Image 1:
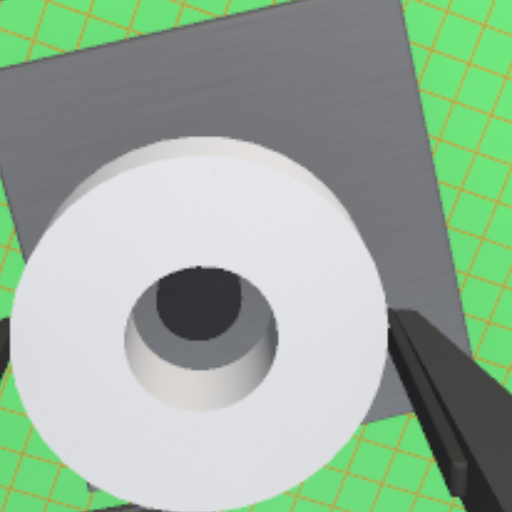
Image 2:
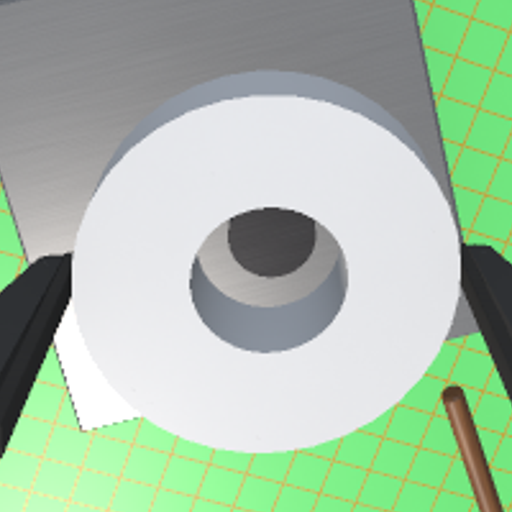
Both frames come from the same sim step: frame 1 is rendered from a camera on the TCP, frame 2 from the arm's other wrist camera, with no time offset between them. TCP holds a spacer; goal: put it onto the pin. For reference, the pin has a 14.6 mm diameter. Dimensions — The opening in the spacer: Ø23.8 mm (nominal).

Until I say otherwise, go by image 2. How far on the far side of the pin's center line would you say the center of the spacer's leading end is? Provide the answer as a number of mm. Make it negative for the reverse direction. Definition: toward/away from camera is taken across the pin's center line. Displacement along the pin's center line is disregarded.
0.0

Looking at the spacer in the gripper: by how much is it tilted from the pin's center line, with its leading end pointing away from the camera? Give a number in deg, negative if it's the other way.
0

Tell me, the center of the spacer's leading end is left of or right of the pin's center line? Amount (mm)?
Left, 0.5 mm

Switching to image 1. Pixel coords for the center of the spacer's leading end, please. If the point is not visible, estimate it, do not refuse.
(202, 304)

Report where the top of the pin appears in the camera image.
(199, 300)

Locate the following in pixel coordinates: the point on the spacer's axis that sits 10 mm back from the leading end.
(201, 331)

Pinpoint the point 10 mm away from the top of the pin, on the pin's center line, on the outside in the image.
(198, 327)

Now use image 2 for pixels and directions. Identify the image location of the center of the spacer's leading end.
(268, 240)

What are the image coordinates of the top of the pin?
(272, 236)

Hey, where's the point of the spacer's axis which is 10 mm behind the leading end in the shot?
(269, 272)

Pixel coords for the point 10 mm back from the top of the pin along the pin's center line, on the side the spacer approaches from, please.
(272, 267)

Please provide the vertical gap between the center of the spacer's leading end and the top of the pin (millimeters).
1.4 mm

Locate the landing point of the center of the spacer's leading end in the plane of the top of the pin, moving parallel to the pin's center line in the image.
(268, 236)

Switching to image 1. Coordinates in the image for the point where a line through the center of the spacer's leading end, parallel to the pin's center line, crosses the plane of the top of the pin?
(202, 300)
